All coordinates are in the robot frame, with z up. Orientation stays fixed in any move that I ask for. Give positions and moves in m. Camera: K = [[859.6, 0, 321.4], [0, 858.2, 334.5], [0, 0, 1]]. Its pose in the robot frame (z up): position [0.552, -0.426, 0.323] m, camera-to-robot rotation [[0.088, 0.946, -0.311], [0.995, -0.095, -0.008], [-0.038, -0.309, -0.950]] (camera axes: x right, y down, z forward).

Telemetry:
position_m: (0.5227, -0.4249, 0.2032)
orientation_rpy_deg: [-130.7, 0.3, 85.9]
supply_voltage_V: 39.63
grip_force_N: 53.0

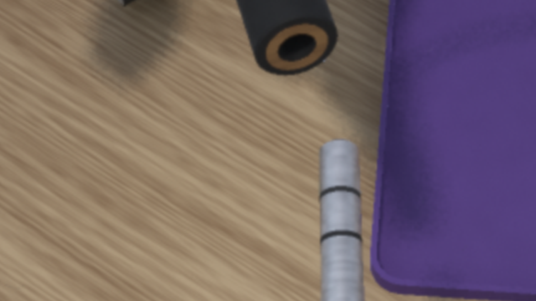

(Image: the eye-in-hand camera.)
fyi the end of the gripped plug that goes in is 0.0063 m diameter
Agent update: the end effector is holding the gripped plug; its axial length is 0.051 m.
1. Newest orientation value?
[-130.7, 0.3, 85.9]
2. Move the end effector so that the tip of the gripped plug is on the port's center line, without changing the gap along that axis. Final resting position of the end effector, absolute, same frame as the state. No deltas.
(0.5229, -0.4259, 0.2025)
